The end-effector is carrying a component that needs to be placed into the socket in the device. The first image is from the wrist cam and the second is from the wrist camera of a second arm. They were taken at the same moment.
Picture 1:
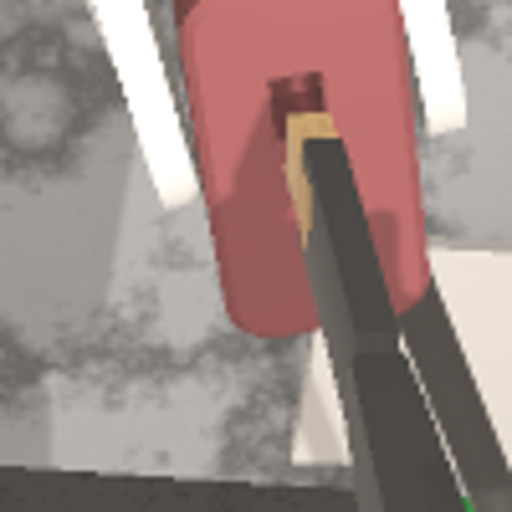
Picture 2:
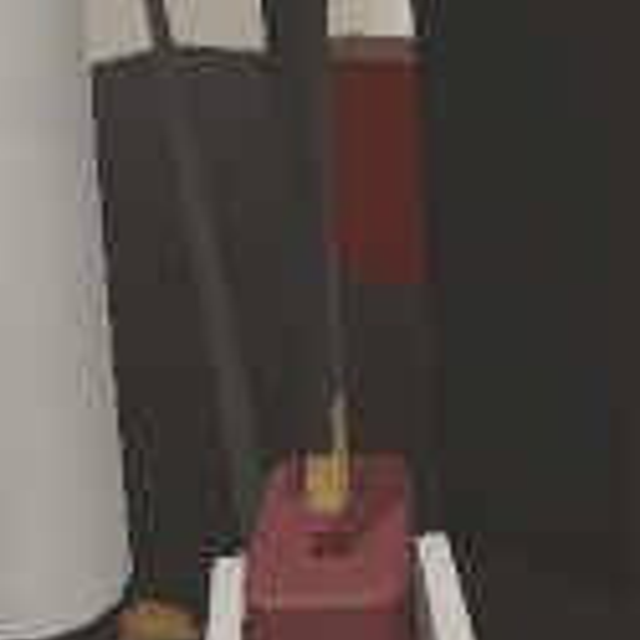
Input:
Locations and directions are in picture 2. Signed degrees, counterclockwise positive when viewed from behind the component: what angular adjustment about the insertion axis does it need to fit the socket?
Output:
+9.0
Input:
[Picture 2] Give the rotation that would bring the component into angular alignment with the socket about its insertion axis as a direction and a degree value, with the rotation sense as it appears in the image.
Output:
anticlockwise 9.0 deg
